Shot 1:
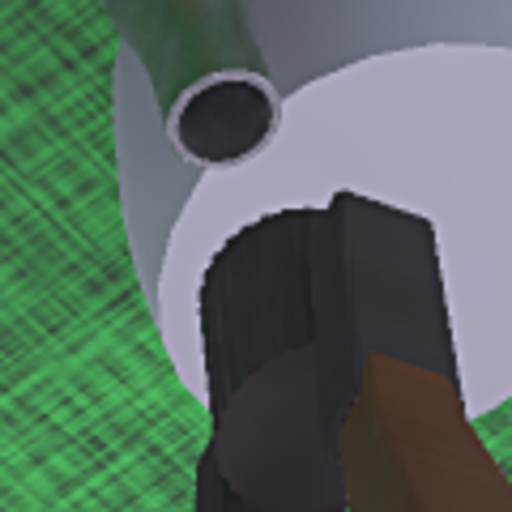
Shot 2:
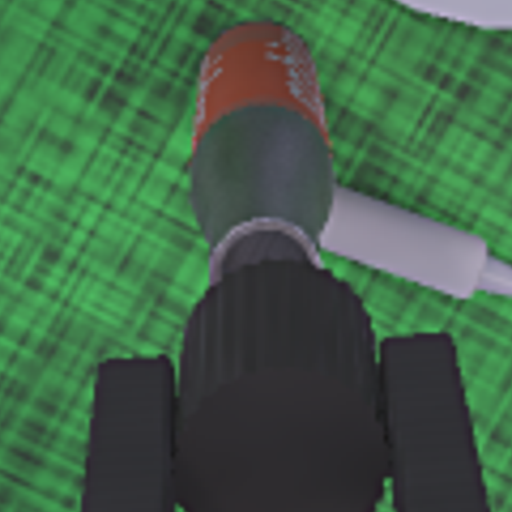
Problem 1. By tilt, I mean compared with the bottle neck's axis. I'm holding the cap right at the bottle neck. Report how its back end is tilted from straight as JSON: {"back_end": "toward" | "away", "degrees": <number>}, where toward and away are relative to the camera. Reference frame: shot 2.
{"back_end": "away", "degrees": 7}
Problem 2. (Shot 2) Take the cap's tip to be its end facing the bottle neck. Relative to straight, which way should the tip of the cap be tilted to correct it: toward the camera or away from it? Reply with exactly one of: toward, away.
away
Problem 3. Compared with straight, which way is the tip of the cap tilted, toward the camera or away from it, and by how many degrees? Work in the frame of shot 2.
Toward the camera, 7°
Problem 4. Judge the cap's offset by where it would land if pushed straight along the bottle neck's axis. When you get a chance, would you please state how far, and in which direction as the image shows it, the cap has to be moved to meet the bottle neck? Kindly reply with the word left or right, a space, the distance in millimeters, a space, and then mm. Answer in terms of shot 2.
left 1.1 mm
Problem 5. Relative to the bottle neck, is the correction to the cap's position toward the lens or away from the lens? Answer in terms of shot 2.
Away from the lens
